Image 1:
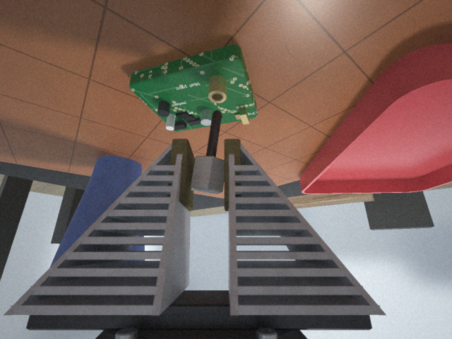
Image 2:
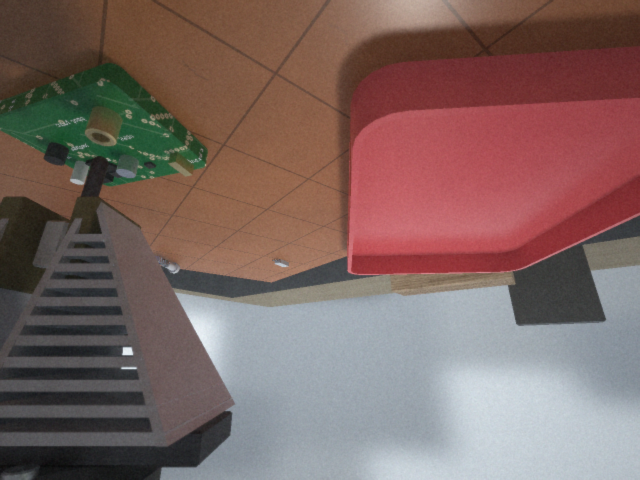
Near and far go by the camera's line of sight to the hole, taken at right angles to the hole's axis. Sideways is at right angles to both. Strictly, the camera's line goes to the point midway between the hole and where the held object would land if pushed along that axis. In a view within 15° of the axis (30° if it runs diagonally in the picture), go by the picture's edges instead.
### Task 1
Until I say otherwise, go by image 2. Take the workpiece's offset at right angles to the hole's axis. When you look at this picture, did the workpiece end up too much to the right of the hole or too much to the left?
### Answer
right
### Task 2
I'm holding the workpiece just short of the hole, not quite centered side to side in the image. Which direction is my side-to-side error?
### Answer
Rightward.
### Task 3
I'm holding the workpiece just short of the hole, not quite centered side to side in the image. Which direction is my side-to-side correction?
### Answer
Leftward.
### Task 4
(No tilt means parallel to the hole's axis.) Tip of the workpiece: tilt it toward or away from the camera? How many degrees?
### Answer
Away, 10°
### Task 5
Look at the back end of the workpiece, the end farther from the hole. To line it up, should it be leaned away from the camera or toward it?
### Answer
Toward it
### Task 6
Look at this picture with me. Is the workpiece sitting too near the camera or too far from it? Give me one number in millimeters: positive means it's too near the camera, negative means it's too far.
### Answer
-1.7 mm
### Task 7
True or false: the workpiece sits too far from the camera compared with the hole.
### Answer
True
